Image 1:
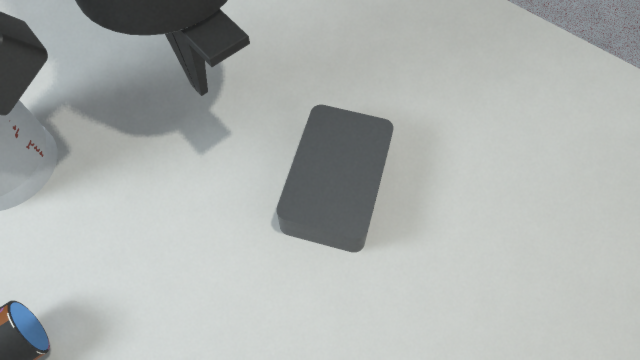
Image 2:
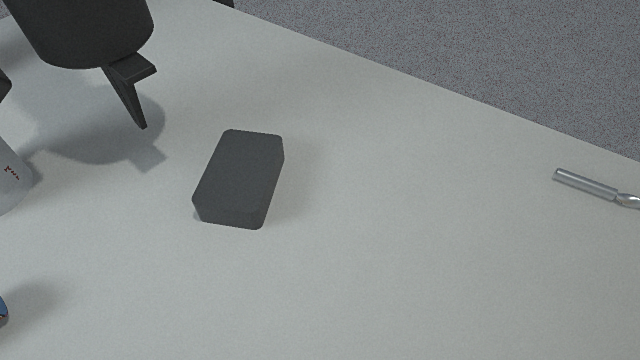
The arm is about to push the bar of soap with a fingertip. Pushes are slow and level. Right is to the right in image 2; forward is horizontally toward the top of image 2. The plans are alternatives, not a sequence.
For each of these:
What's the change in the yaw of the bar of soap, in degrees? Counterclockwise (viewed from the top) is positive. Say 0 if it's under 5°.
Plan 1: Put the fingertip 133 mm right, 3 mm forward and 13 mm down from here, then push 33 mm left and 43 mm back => 0
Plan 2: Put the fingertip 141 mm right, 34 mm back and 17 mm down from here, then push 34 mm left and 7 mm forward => 23
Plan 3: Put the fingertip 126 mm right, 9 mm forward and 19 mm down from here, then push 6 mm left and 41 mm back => -14
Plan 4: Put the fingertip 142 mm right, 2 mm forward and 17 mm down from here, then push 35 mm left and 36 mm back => 0
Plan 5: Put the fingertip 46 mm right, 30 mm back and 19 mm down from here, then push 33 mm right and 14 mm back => 0
